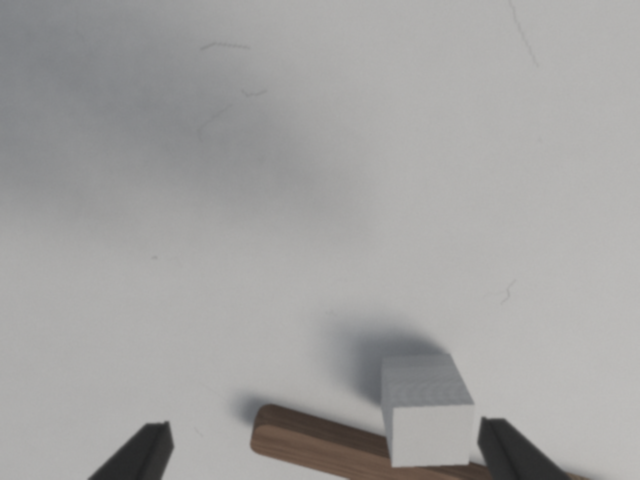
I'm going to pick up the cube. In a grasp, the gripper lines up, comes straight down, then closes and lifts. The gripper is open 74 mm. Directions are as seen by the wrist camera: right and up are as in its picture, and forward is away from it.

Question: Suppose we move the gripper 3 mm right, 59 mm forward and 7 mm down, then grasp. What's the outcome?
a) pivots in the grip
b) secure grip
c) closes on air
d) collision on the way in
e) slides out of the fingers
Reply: d

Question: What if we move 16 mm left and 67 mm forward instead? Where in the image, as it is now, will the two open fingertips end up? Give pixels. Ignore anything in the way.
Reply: (194, 354) and (374, 351)

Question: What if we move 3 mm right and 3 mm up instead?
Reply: (183, 419) and (490, 415)
